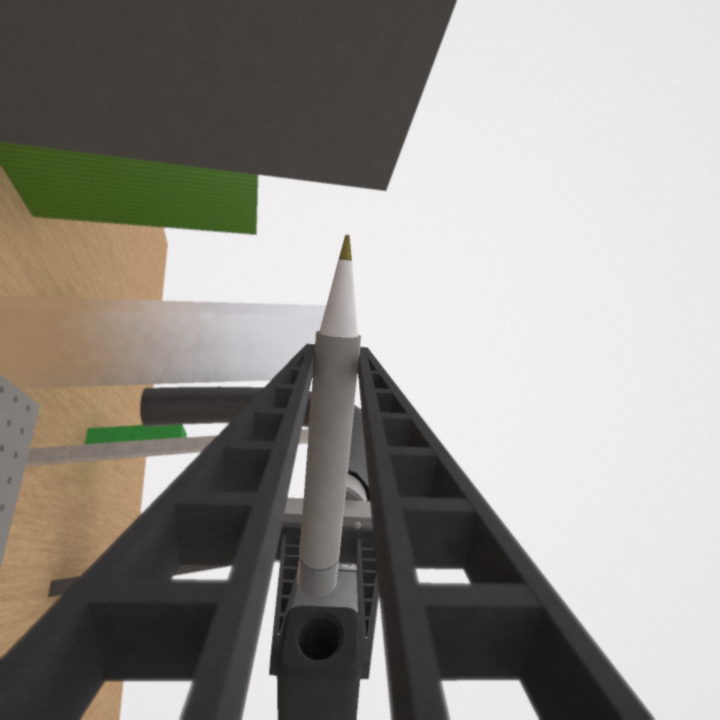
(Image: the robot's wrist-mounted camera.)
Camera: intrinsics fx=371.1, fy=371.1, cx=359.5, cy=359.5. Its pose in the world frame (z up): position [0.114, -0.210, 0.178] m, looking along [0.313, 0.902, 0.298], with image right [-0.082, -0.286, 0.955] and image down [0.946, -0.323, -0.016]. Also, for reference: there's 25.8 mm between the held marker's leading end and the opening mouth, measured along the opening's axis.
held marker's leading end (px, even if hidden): (316, 582)
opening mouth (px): (319, 635)
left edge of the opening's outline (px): (298, 635)
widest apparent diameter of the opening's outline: 43 px
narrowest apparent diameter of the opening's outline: 40 px
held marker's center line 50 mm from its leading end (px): (326, 469)
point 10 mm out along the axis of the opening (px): (320, 617)
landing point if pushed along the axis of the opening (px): (315, 628)
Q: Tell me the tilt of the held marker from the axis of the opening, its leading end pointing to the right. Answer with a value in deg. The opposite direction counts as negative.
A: -2.7
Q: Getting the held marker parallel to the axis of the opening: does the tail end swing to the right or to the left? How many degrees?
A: left, 2.7°
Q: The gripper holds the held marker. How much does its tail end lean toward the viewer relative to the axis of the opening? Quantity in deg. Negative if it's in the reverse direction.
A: -6.3
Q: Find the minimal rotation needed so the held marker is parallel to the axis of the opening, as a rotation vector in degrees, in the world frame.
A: [0, -4, 6]
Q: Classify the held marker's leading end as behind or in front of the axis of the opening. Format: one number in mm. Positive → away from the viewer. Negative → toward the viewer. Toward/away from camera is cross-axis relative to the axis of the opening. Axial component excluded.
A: +2.9
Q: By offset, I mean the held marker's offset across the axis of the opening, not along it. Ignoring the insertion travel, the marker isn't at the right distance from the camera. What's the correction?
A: Bring it closer to the camera.
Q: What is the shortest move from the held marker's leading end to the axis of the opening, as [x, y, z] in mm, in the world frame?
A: [0.0, -3.2, 1.1]
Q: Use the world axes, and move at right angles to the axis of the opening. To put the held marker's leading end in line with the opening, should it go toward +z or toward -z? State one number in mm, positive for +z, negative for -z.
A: +1.1
